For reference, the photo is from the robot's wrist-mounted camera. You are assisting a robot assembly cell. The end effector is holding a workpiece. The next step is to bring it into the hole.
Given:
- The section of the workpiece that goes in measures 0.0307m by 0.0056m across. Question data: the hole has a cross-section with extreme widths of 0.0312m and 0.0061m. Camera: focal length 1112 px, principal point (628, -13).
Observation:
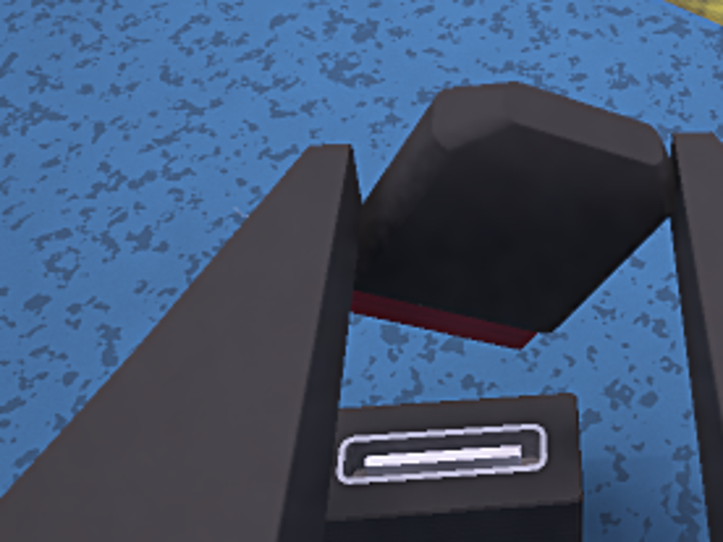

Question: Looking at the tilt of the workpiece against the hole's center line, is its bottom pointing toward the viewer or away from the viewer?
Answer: away
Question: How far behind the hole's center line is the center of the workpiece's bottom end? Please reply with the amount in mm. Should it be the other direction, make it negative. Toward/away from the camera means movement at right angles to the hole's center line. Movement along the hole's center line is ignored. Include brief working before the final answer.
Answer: Bottom at (426, 312), hole at (443, 453)
Gap along the axis ≈ 35.1 mm
Pushed straight in, it lands at (444, 442)
Its miss has a component of 10.0 px away from the viewer
Scale that way ≈ 5.79 px/mm
Offset = 10.0 / 5.79 = 1.7 mm
Answer: 1.7
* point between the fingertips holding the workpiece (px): (515, 168)
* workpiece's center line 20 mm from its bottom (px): (486, 241)
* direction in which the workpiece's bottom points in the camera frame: [-0.50, 0.64, 0.59]
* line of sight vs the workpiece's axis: 35 degrees
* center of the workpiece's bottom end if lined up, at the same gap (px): (425, 322)
